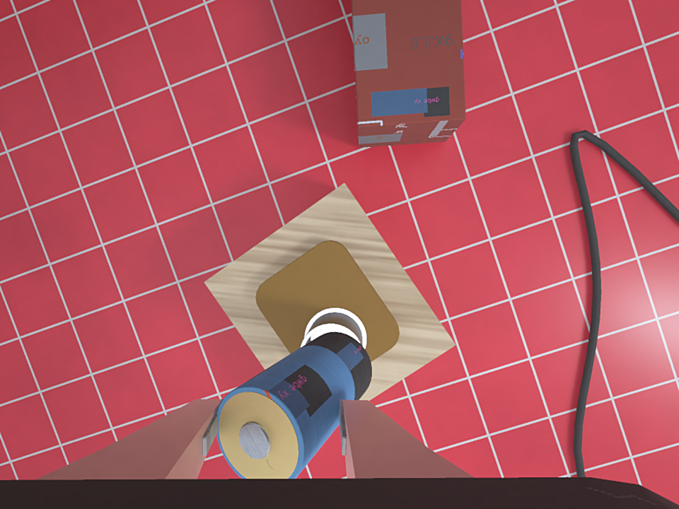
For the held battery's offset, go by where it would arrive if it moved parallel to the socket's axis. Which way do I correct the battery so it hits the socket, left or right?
left
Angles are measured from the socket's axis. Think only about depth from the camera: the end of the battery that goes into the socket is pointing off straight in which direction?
Toward the camera
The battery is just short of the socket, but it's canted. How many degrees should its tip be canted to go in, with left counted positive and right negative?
+19°
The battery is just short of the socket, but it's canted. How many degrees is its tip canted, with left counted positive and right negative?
-19°
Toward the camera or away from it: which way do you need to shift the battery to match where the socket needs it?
Away
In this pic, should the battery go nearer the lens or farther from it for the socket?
Farther
